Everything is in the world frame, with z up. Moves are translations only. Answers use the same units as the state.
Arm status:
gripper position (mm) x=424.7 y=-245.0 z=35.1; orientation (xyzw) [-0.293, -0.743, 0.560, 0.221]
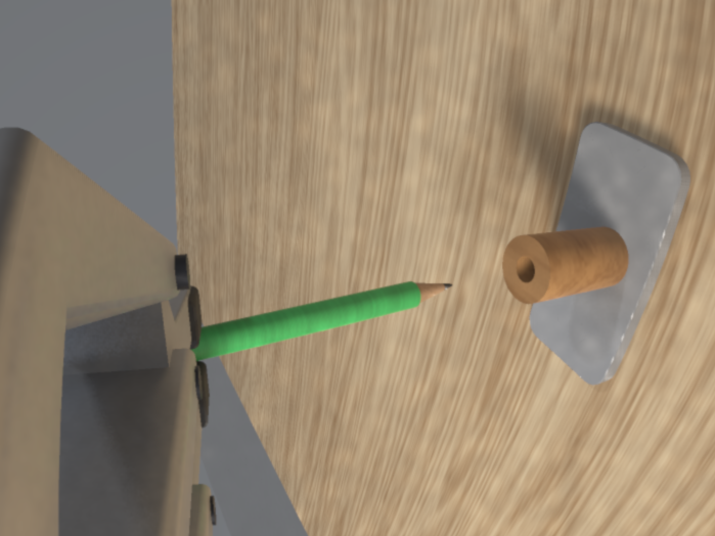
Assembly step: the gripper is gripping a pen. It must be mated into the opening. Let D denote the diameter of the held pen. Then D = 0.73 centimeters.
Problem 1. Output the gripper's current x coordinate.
424.7
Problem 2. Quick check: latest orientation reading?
[-0.293, -0.743, 0.560, 0.221]
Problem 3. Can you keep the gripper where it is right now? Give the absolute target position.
x=424.7 y=-245.0 z=35.1
